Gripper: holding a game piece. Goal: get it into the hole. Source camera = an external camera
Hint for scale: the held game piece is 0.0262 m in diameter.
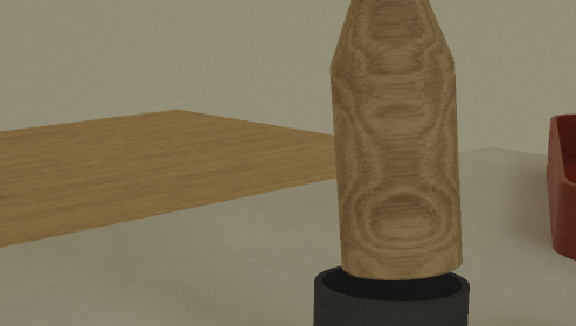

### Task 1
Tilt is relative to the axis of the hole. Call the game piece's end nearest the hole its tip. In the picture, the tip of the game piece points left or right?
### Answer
right
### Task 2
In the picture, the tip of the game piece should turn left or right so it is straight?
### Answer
left
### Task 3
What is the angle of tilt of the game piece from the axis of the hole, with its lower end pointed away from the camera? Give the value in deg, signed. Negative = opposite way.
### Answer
-0.9
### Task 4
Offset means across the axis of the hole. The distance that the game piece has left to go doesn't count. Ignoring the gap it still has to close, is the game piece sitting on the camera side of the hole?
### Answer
Yes
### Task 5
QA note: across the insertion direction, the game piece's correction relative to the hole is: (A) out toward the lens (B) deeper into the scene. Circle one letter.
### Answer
B
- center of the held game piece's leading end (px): [402, 265]
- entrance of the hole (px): [392, 281]
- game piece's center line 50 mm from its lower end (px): [390, 32]
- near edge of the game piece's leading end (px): [401, 280]
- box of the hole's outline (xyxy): [322, 264, 462, 301]
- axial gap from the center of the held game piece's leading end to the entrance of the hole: 4.3 mm
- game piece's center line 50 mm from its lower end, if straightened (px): [412, 33]
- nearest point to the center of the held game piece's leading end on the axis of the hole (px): [393, 262]
